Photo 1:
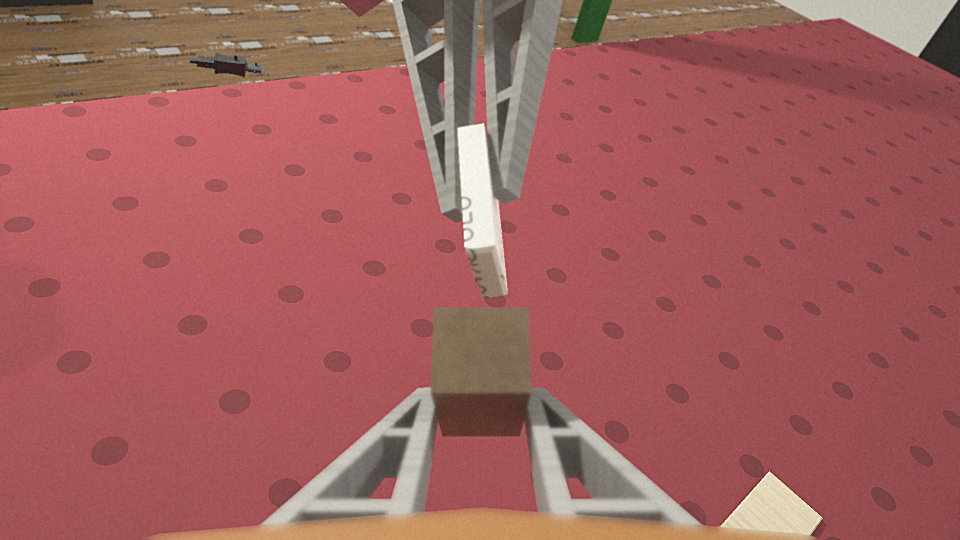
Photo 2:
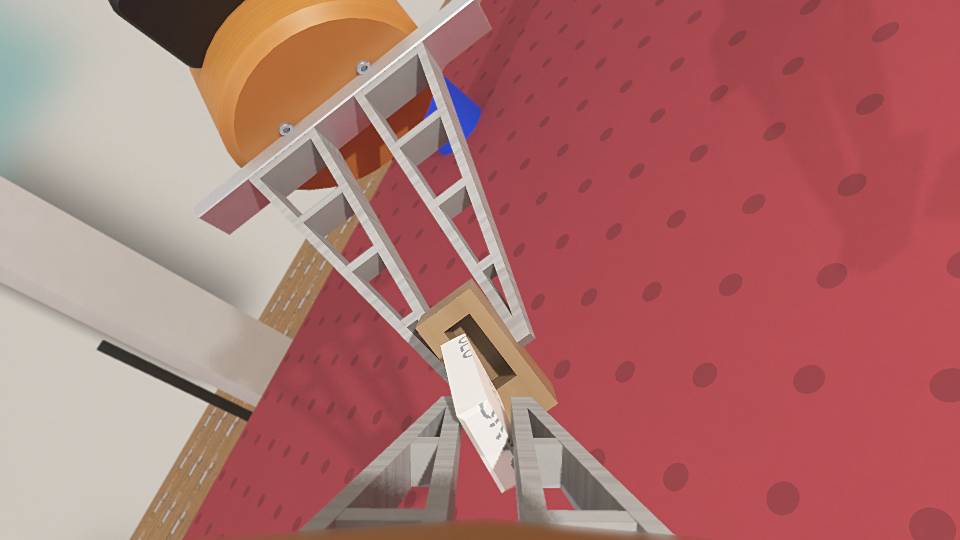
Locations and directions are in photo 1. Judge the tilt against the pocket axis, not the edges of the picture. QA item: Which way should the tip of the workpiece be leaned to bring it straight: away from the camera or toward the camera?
The tip should be leaned 9.8° away from the camera.
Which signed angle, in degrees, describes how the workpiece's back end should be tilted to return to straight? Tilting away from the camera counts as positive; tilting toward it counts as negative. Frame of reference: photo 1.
-9.8°
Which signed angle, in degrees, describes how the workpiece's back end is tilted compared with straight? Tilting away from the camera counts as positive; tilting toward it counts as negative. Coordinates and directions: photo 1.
+9.8°
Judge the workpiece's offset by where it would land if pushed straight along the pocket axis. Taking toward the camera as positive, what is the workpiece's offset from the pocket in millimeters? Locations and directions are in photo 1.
1.2 mm
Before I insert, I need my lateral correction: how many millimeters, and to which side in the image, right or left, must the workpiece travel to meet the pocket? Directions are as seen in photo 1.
2.0 mm, left
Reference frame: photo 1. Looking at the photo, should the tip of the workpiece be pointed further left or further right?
It should be pointed further left.
